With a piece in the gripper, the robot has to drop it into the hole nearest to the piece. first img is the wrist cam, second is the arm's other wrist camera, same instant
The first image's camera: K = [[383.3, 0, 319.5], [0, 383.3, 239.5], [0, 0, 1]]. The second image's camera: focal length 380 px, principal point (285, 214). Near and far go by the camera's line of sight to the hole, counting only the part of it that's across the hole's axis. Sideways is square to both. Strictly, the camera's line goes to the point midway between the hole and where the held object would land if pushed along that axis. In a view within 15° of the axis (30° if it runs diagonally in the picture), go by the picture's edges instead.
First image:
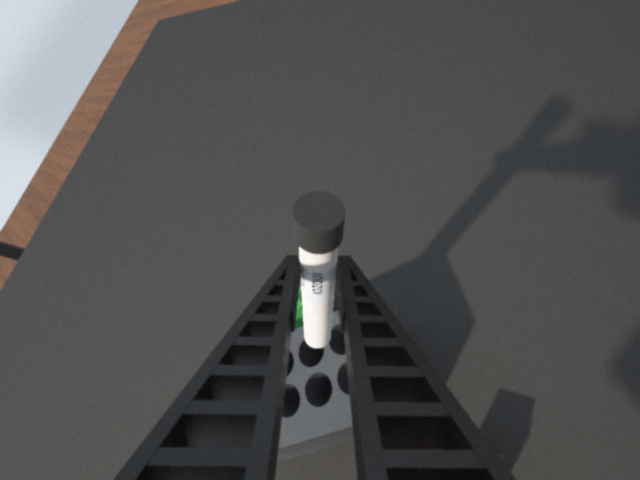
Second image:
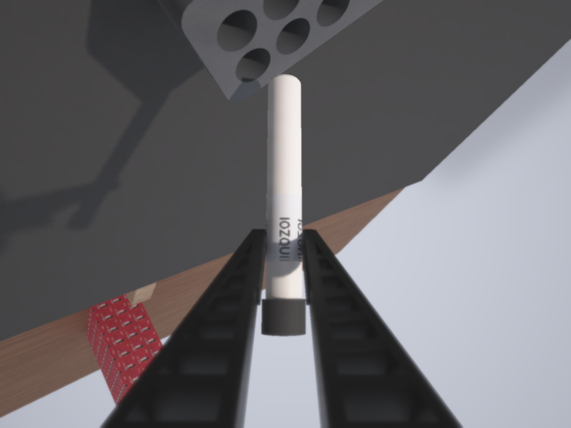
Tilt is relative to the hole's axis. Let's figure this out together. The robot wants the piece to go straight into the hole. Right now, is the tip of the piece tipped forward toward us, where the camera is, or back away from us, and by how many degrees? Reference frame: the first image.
Back away from us, 28 degrees.

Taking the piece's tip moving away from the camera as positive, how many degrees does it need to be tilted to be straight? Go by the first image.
-28°

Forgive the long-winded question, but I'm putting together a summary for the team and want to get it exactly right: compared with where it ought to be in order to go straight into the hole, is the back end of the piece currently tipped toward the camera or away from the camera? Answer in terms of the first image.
Toward

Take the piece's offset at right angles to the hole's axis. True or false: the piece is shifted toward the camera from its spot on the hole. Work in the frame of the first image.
False

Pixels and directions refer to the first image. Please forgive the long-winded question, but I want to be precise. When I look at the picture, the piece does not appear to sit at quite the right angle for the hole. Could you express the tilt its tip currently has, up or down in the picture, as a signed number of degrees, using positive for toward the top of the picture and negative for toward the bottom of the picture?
-21°

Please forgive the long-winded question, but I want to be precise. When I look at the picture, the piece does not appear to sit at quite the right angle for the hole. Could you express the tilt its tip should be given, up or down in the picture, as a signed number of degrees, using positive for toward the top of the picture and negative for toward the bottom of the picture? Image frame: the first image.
+21°

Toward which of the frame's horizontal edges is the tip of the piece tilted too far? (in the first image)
Toward the bottom edge

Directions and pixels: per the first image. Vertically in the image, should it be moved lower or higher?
Higher

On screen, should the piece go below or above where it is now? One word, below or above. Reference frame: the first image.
above

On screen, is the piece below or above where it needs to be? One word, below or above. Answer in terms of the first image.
below
